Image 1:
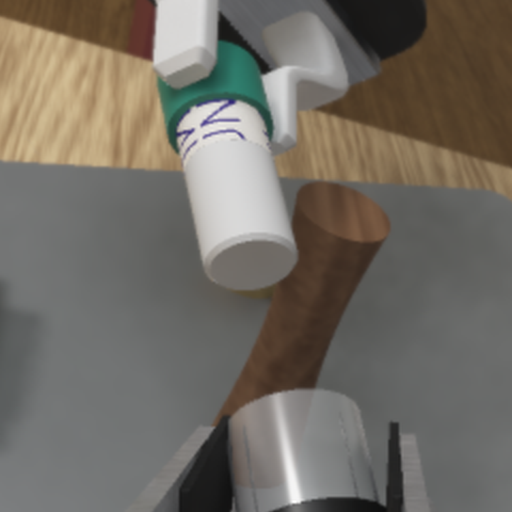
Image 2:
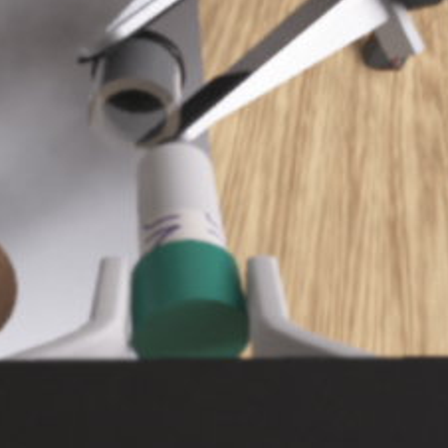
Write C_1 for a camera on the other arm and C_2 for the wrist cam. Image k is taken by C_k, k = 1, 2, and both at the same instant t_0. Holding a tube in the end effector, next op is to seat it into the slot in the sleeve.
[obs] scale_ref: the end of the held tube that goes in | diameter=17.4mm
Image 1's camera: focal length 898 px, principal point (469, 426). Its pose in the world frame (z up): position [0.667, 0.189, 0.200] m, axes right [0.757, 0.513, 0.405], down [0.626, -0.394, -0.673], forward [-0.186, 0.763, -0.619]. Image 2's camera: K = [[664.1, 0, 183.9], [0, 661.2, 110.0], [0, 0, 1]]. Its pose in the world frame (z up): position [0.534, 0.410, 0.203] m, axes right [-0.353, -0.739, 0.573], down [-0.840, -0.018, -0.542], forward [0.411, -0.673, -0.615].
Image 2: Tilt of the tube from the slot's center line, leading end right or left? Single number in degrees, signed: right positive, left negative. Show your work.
Leading end at (173, 170)
30 mm back along its center line: (184, 267)
If it were straight, that would be at (171, 268)
The difference has a component of 12.1 px right
At about 5.16 px/mm, that's 12.1 / 5.16 = 2.3 mm
Its rear end leans asin(2.3 / 30) = 4° that way, so its leading end points left
Answer: -4
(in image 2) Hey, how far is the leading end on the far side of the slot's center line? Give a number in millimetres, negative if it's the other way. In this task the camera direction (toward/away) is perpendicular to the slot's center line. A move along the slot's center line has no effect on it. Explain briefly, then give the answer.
Image 2: leading end at (173, 170), slot at (133, 116)
Image 1: leading end at (252, 266), slot at (292, 424)
Let g be the gap along the axis, d the offset away from image 2's camera, and s the offset to the right in image 2
s ≈ 10.7 mm
In image 2 it looks 11.4 mm out along the axis: 0.57 g + 0.82 d - 0.04 s = 11.4
In image 1 it looks 30.5 mm out along the axis: 0.88 g - 0.27 d + 0.39 s = 30.5
Solving: g = 28.3 mm, d = -5.3 mm
Answer: -5.3
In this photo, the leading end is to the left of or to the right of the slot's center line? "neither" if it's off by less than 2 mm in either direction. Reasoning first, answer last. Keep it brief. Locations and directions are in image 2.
Leading end at (173, 170), slot at (133, 116)
Gap along the axis ≈ 28.3 mm
Pushed straight in, it lands at (174, 103)
Its miss has a component of 39.9 px right
Scale that way ≈ 3.73 px/mm
Offset = 39.9 / 3.73 = 10.7 mm
Answer: Right
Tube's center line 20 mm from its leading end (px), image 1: (233, 181)
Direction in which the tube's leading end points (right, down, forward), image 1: [0.28, 0.89, -0.37]
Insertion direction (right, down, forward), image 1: [0.25, 0.86, -0.44]
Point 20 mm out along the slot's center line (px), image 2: (128, 162)
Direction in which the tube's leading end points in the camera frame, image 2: [-0.08, -0.55, 0.83]
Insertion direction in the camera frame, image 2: [0.00, -0.56, 0.83]
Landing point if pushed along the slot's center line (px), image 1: (275, 394)
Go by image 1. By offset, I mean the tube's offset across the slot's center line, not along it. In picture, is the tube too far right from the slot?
No
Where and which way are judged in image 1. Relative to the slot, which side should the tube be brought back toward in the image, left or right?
Right
